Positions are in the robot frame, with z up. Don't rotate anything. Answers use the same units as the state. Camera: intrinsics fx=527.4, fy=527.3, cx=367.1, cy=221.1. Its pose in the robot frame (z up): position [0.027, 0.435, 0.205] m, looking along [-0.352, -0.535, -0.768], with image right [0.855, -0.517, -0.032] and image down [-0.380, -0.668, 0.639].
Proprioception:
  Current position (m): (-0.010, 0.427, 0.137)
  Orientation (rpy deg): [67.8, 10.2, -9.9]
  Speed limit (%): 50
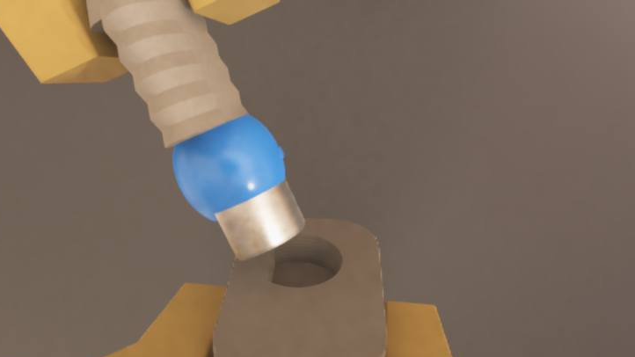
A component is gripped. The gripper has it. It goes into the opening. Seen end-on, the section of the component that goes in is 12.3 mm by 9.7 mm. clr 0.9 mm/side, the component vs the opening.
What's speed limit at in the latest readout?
50%

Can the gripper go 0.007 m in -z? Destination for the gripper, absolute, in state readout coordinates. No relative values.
(-0.010, 0.427, 0.130)
